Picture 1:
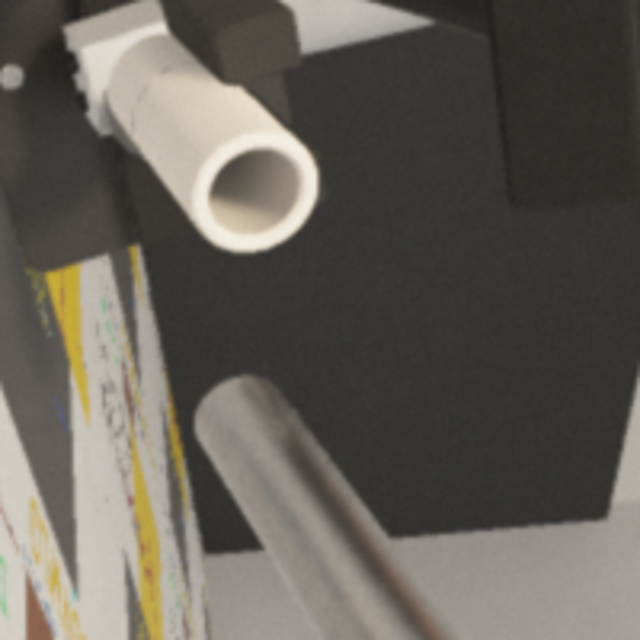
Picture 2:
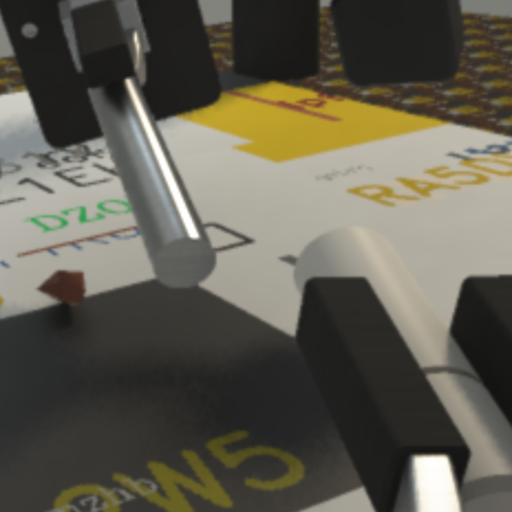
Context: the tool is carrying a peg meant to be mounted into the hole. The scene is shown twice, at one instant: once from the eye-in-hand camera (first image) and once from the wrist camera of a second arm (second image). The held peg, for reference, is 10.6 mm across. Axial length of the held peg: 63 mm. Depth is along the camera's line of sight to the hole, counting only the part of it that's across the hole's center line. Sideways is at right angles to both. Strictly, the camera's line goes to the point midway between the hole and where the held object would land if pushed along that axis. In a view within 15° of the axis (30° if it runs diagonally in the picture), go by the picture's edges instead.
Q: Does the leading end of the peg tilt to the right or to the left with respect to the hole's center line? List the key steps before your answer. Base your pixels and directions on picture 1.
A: Leading end at [239, 415]
30 mm back along its center line: [342, 568]
If it were straight, that would be at [327, 558]
The difference has a component of 16.8 px to the right
At about 10.01 px/mm, that's 16.8 / 10.01 = 1.7 mm
Its rear end leans asin(1.7 / 30) = 3° that way, so its leading end points to the left
Answer: left
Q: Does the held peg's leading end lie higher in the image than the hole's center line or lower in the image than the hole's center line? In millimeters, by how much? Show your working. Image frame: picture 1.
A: Leading end at [239, 415], hole at [255, 194]
Gap along the axis ≈ 15.1 mm
Pushed straight in, it lands at [204, 359]
Its miss has a component of 166.7 px toward the bottom of the picture
Scale that way ≈ 7.71 px/mm
Offset = 166.7 / 7.71 = 21.6 mm
Answer: 21.6 mm lower
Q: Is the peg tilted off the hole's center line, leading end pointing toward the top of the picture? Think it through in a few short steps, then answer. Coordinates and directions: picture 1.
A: Leading end at [239, 415]
30 mm back along its center line: [342, 568]
If it were straight, that would be at [327, 558]
The difference has a component of 11.1 px toward the bottom of the picture
At about 8.61 px/mm, that's 11.1 / 8.61 = 1.3 mm
Its rear end leans asin(1.3 / 30) = 2° that way, so its leading end points toward the top of the picture
Answer: yes
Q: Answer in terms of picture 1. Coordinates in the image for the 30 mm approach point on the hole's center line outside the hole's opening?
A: [344, 295]
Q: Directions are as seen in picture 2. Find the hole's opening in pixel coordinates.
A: [343, 267]
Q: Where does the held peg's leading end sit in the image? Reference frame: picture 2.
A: [184, 263]
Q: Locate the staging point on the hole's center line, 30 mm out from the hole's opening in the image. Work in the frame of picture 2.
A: [285, 165]
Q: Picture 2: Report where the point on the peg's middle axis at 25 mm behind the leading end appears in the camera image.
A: [150, 180]
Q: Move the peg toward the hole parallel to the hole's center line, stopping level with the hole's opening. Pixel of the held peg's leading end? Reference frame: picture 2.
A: [204, 321]
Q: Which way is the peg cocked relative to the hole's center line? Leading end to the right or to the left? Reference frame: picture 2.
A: right
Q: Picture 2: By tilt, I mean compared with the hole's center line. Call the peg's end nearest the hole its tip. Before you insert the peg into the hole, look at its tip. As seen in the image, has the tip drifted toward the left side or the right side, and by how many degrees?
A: The right side, 2 degrees
